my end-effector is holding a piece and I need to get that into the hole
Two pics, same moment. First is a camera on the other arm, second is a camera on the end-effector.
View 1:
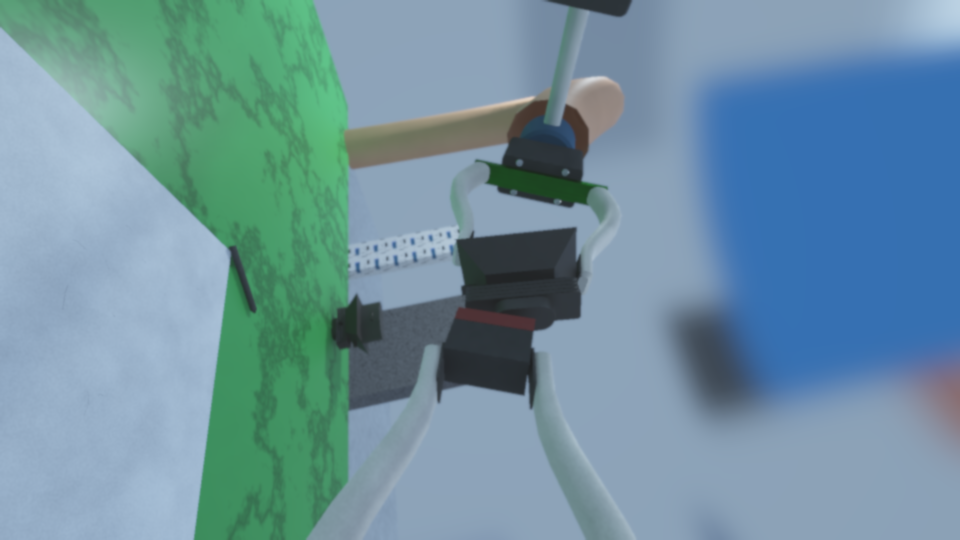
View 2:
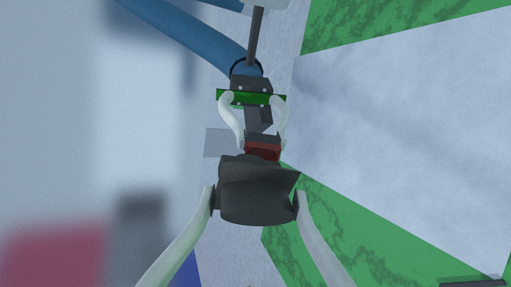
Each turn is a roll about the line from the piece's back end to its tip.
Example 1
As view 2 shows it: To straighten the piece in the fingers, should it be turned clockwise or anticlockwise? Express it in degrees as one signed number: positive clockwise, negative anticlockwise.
-15

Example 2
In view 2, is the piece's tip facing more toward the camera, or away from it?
away
